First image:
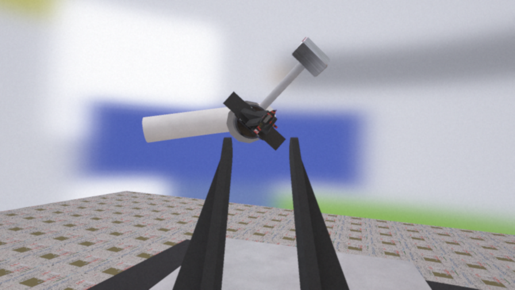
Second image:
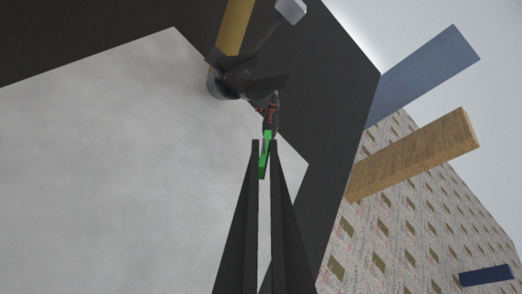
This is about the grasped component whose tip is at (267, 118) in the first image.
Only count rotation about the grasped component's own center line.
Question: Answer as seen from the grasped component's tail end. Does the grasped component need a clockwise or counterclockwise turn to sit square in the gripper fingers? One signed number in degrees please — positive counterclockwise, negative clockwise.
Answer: 0
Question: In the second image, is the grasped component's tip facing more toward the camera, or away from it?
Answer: away
